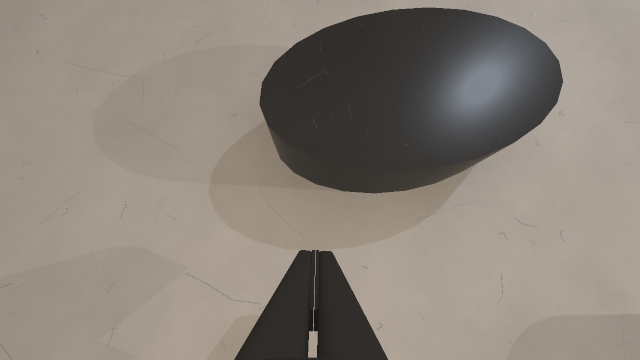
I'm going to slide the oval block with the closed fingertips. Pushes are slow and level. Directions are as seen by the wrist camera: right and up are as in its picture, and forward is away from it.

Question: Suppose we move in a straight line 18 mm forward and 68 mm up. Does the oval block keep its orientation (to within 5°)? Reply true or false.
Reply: false

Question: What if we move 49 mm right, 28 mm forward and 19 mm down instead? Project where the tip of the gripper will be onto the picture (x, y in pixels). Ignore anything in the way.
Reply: [416, 282]

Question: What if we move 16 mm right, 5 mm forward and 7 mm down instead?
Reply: [355, 275]
